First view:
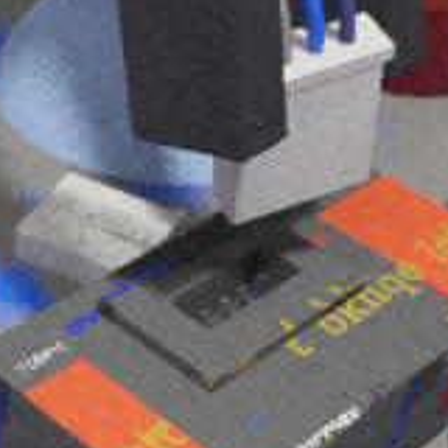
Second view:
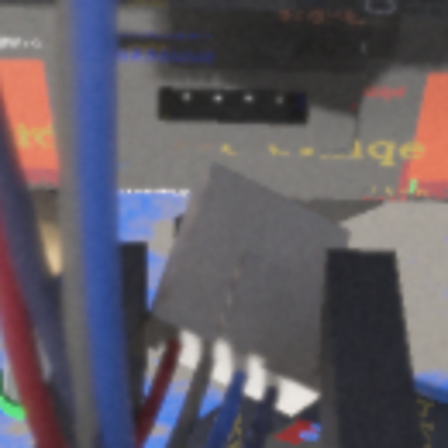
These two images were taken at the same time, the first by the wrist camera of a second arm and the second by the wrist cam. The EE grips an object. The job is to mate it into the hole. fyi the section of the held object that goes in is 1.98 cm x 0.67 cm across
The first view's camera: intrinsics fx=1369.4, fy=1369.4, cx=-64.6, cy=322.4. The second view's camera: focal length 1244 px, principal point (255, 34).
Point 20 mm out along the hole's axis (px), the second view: (228, 234)
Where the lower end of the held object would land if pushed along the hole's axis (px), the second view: (274, 112)
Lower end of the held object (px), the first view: (289, 187)
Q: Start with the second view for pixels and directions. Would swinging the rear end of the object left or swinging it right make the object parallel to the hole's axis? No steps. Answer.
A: Right
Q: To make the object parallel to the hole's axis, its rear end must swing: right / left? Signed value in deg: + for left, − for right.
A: -14
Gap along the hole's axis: 15 mm
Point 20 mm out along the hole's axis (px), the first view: (264, 168)
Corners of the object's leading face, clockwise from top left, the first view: (210, 194), (345, 149), (369, 180), (232, 227)
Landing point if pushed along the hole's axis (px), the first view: (267, 274)
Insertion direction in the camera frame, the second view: [0.02, -0.74, 0.67]
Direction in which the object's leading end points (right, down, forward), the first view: [0.14, 0.63, 0.76]
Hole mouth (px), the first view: (236, 286)
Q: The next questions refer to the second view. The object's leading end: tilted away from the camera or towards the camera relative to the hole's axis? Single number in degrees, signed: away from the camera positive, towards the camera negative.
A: 1
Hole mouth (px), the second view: (233, 106)
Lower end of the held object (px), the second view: (273, 207)
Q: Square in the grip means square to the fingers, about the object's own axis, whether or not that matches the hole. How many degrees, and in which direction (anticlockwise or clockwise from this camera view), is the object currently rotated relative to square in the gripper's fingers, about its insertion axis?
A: 24°, clockwise
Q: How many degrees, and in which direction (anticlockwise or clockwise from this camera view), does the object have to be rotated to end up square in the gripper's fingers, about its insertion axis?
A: 24°, anticlockwise
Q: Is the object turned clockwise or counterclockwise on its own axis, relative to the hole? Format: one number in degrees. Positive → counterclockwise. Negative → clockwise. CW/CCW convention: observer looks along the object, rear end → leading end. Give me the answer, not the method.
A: -24
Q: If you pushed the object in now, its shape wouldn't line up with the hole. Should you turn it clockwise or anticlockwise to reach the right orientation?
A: Turn it anticlockwise.
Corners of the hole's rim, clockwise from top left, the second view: (155, 86), (311, 91), (308, 126), (157, 121)
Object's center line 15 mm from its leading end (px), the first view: (295, 103)
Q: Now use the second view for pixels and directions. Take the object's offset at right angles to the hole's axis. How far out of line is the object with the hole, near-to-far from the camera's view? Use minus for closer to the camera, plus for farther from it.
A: +1 mm
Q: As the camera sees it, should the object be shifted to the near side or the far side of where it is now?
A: the near side
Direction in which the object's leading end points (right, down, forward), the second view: [0.25, -0.71, 0.66]
